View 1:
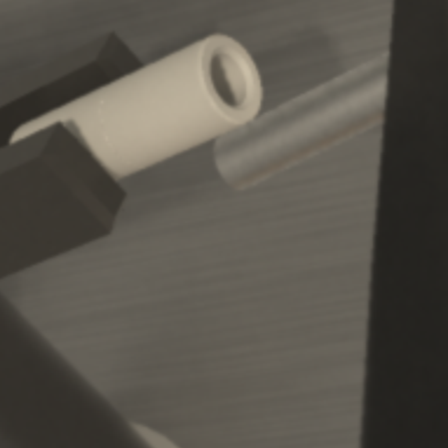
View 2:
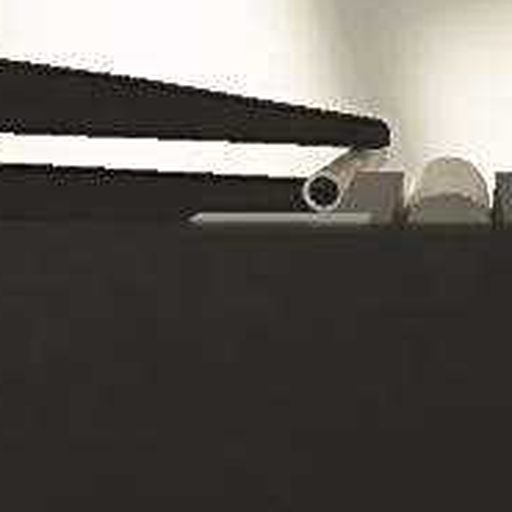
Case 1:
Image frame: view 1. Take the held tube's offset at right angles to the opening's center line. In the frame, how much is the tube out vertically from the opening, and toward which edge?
10.2 mm, toward the bottom edge
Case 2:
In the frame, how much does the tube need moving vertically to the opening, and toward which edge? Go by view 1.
10.2 mm, toward the top edge
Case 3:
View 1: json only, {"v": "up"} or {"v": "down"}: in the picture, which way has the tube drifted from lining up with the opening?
{"v": "down"}
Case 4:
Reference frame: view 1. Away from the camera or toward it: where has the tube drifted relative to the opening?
Toward it
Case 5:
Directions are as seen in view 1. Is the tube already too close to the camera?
Yes
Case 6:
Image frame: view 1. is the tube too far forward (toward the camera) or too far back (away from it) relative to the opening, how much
too far forward, 19.8 mm
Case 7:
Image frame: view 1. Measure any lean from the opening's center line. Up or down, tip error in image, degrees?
Down 3°
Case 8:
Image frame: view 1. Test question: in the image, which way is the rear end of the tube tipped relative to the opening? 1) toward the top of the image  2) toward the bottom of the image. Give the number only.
1
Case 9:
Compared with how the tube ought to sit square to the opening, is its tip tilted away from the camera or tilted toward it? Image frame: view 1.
Toward it
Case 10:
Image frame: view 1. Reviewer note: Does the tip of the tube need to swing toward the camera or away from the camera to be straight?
The tip needs to swing 6° away from the camera.
